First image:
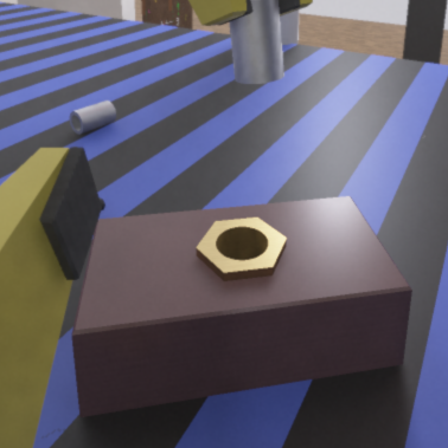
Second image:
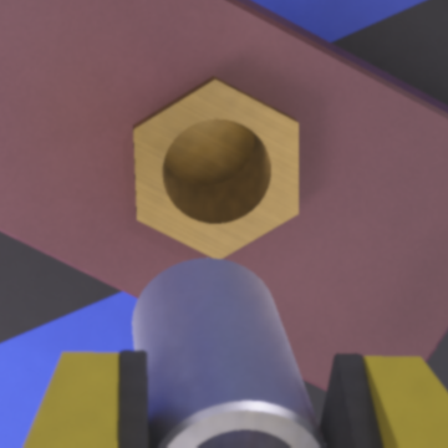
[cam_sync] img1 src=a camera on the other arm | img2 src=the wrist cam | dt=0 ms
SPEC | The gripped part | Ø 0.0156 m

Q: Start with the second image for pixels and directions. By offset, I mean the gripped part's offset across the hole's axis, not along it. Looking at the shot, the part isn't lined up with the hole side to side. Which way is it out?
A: Left

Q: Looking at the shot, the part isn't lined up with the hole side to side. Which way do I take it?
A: Right

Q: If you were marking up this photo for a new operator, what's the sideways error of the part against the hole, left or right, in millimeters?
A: Left, 6.2 mm

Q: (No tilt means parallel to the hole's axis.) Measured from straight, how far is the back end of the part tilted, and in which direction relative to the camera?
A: 7.1°, away from the camera

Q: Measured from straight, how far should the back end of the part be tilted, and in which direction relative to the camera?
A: 7.1°, toward the camera
